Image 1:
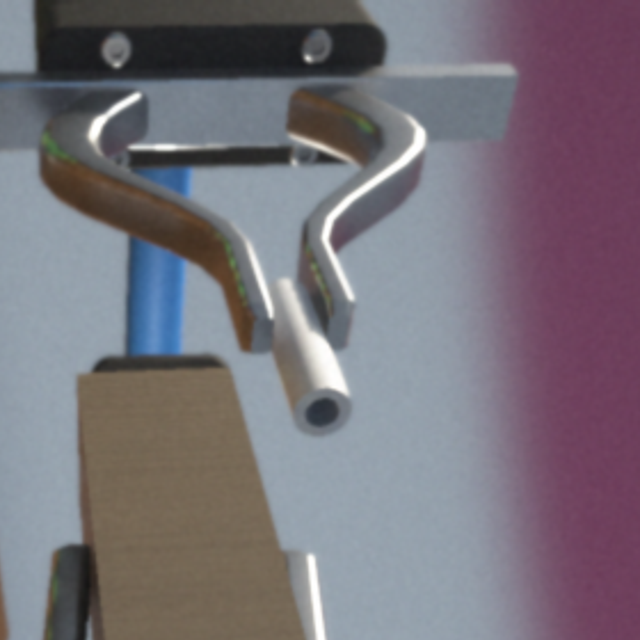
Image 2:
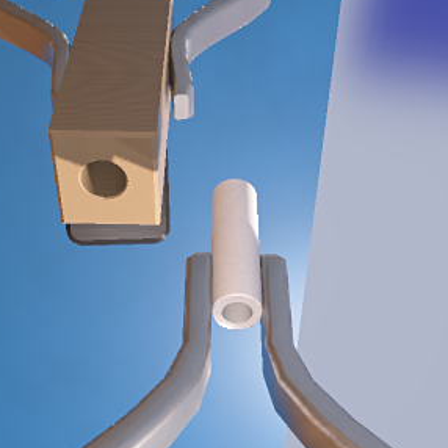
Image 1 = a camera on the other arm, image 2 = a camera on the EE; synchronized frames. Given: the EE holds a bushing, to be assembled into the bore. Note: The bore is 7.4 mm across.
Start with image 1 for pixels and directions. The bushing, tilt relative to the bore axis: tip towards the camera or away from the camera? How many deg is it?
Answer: 0 degrees
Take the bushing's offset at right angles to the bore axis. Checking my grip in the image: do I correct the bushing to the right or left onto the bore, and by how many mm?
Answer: Left, 20.4 mm
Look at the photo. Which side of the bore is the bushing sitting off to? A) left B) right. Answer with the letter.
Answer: B
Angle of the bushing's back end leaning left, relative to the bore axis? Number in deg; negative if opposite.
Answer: 0
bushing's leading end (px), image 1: x=322, y=412
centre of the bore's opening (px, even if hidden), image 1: x=147, y=439
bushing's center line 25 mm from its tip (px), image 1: x=283, y=303
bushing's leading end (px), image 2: x=234, y=196
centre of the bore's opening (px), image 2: x=103, y=180
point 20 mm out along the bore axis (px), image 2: x=88, y=264
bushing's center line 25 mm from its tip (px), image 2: x=237, y=310
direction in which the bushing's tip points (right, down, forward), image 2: [0.00, -0.68, 0.74]
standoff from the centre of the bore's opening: 3.0 mm
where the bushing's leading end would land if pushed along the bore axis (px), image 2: x=233, y=185
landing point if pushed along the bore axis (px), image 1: x=328, y=427
